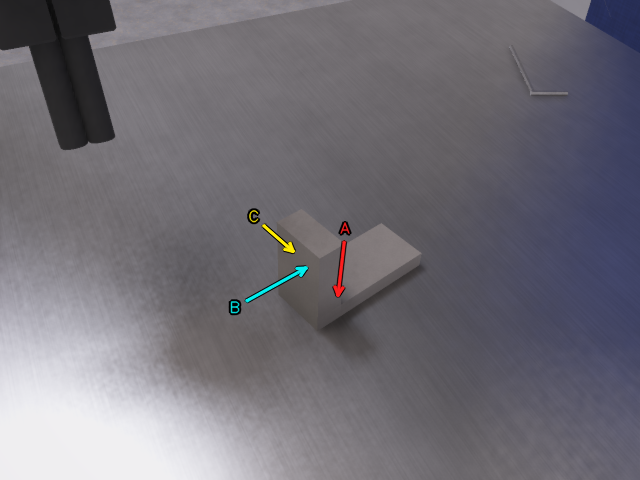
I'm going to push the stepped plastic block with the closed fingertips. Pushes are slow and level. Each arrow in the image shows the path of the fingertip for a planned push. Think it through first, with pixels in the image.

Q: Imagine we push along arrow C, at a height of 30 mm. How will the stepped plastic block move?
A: Center of mass: [332, 269]
Path: [263, 225] to [293, 251]
Looking along the push, its line passes 16 mm right of the center of mass.
Pushing on the right turns it counterclockwise.
Answer: It slides, and turns counterclockwise by about 15° (seen from above).
